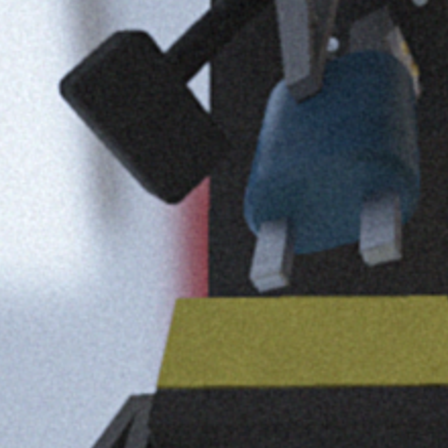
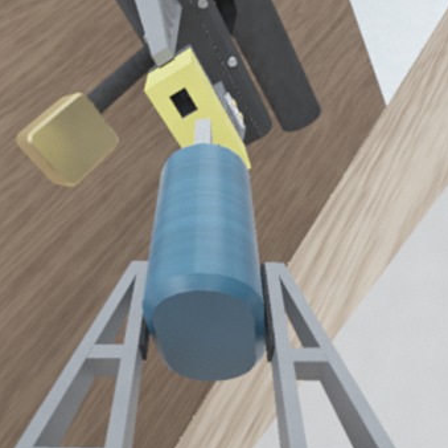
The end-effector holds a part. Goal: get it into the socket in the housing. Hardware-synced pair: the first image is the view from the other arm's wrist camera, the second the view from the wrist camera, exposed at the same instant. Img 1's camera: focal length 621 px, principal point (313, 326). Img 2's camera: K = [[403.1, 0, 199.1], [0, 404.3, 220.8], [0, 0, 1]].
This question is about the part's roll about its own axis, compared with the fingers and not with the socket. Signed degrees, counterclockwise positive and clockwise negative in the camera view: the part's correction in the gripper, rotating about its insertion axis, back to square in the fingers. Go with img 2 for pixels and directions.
-7°

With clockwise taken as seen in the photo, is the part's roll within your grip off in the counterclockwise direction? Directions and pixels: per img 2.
Yes

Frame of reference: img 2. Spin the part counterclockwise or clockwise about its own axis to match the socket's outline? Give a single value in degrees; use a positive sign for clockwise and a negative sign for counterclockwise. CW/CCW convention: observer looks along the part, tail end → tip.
-23

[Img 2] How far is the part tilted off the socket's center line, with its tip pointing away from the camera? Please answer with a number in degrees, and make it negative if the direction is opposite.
-8

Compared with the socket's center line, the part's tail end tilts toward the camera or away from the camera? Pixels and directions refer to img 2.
Away

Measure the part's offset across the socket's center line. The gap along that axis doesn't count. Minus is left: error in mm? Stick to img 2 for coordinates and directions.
1.4 mm

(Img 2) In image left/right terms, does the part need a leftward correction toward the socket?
Yes

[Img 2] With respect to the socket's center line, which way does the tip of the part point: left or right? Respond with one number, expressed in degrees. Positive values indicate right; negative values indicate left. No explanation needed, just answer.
4

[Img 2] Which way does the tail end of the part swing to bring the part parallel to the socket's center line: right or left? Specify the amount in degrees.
4° right

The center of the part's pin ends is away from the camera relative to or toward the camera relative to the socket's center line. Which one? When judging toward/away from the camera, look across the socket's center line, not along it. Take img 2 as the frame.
Away

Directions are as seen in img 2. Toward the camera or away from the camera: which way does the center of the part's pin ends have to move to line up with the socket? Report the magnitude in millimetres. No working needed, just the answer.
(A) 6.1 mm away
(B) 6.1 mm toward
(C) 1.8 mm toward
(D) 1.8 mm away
C
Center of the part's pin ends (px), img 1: (322, 269)
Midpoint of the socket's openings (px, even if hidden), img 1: (312, 336)
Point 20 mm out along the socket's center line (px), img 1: (310, 261)
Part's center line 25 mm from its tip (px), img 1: (331, 185)
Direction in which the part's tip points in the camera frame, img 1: [-0.08, 0.76, -0.64]
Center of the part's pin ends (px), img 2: (208, 161)
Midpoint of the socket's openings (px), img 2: (201, 131)
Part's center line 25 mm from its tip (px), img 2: (208, 219)
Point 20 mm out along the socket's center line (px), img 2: (203, 159)
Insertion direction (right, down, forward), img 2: [-0.04, -0.58, 0.81]
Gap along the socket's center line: 18.2 mm
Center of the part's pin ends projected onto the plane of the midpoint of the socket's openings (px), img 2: (205, 136)
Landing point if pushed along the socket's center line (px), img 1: (325, 339)
